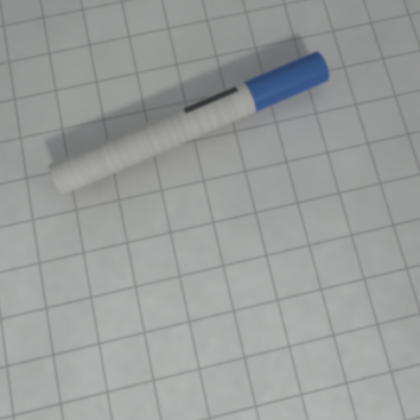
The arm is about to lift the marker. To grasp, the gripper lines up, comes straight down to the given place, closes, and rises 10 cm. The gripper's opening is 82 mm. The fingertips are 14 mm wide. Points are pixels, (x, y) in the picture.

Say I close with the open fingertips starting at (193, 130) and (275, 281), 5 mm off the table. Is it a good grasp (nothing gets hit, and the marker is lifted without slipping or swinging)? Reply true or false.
false
